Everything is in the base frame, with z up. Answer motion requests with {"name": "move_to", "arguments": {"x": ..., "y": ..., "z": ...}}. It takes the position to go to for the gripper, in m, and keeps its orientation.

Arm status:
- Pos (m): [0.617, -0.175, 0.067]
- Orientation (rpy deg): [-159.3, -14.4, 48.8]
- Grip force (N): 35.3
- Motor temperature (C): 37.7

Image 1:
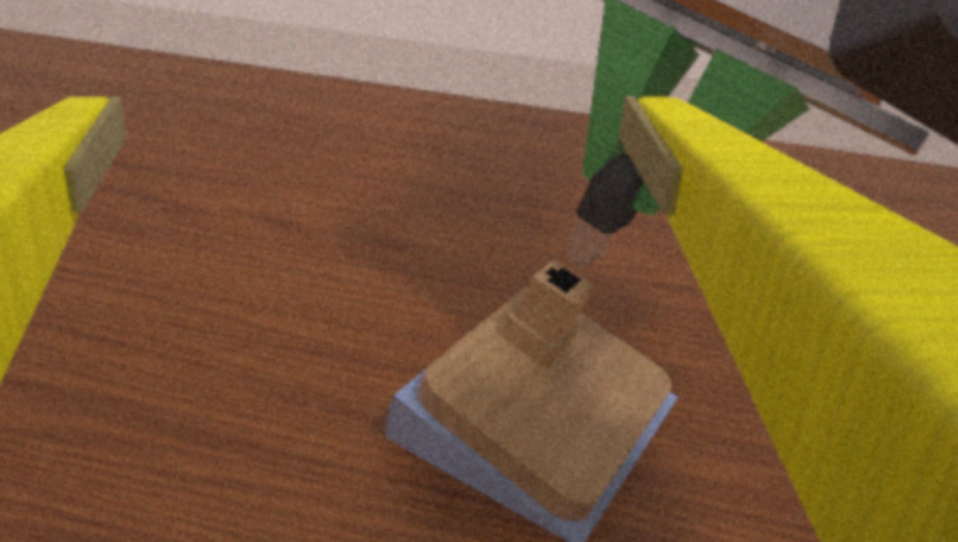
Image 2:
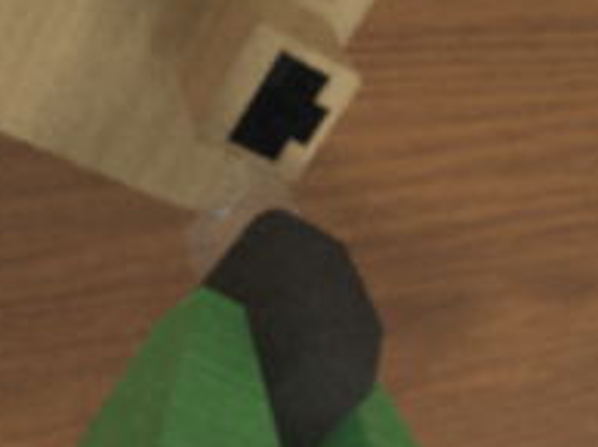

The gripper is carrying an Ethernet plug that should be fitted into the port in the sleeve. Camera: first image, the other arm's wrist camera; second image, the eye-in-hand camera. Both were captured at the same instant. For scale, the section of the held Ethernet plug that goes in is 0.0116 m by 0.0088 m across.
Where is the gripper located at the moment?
[0.617, -0.175, 0.067]
